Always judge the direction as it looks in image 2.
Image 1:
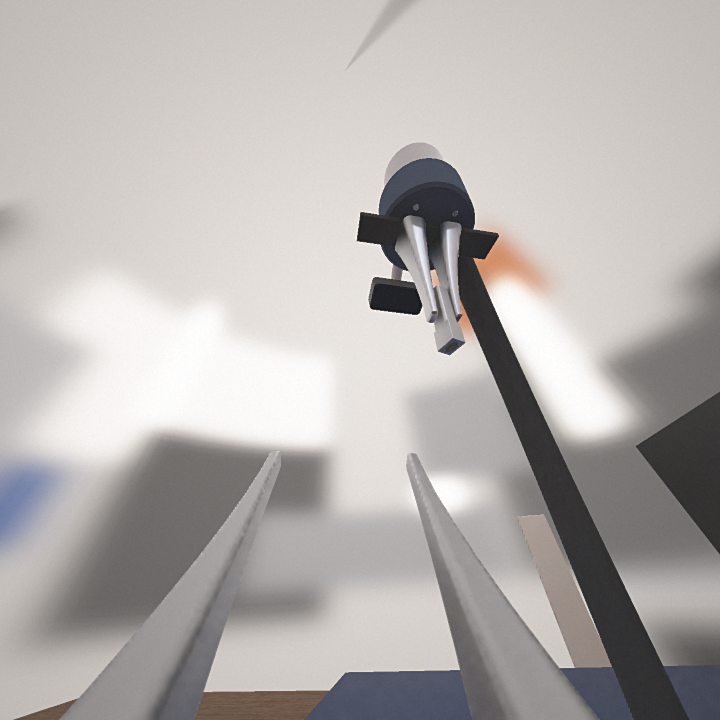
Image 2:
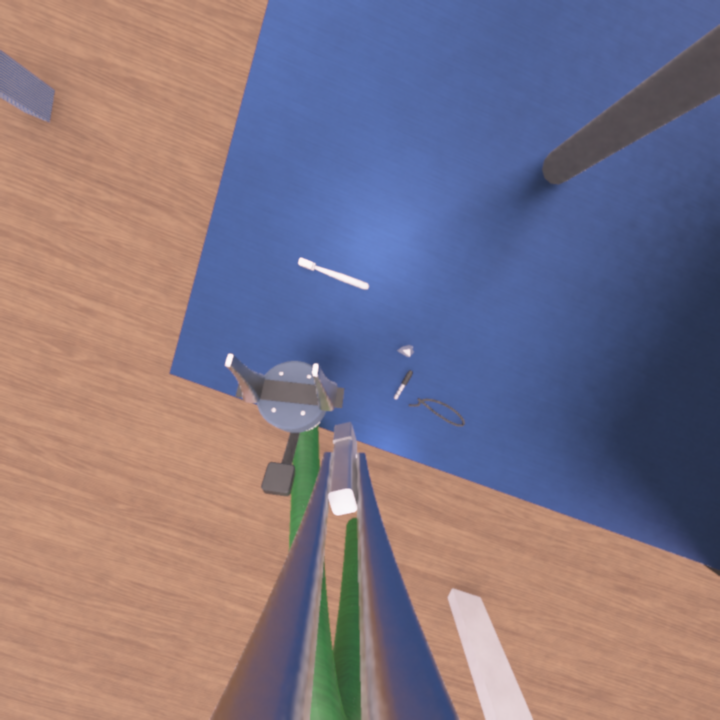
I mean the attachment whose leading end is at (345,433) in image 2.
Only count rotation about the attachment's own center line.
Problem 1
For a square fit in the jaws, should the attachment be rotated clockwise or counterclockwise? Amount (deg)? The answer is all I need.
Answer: Clockwise, 16 degrees
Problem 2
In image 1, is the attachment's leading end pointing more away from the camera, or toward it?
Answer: Toward
